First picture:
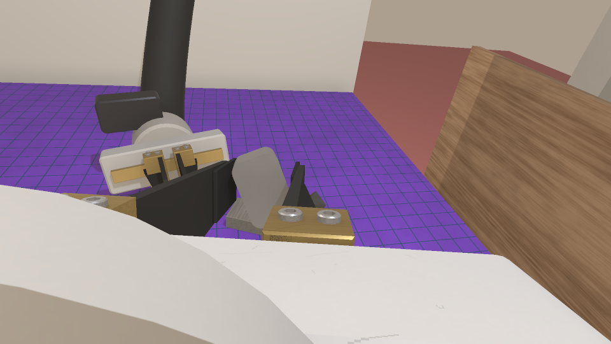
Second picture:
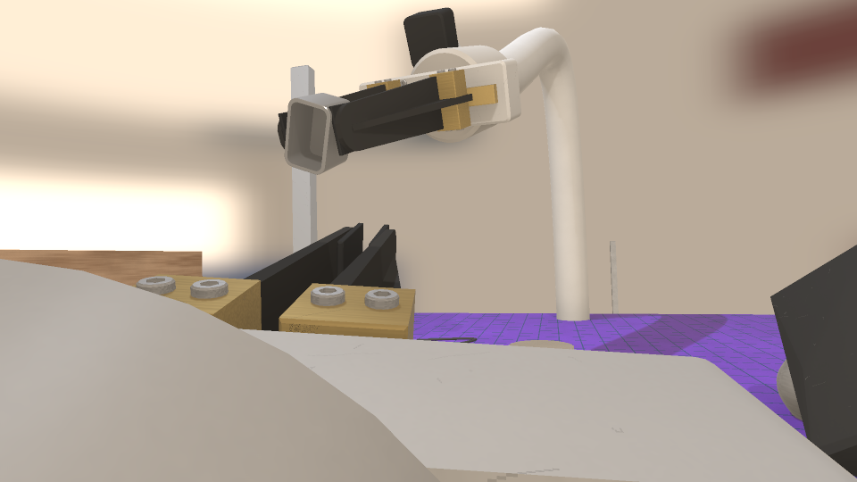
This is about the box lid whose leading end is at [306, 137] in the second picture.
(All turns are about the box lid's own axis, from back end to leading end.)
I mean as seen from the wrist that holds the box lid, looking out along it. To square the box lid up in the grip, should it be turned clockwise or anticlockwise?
Clockwise
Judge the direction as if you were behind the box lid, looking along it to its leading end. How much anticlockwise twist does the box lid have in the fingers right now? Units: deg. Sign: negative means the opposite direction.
22.2
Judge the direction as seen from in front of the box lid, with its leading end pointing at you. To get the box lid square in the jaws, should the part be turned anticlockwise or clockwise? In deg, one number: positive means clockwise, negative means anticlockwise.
-22.2
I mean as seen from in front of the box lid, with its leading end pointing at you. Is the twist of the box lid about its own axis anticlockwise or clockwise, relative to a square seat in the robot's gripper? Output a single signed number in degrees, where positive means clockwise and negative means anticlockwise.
22.2
